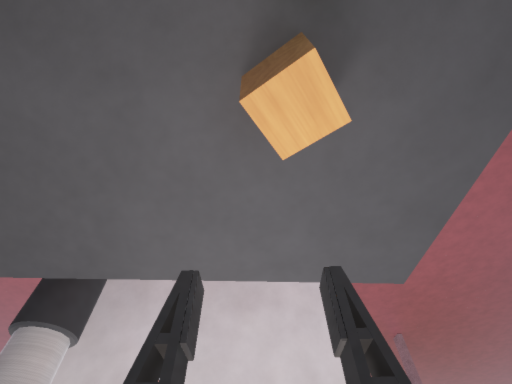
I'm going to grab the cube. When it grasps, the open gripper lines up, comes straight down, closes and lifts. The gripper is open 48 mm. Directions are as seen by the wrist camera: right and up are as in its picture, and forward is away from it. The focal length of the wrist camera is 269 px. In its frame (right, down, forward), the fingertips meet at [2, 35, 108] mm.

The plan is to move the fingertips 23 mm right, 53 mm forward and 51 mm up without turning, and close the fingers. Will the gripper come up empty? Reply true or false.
true

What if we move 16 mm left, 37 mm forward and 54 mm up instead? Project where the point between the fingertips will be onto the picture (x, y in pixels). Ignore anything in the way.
[230, 157]

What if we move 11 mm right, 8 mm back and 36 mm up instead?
[291, 189]
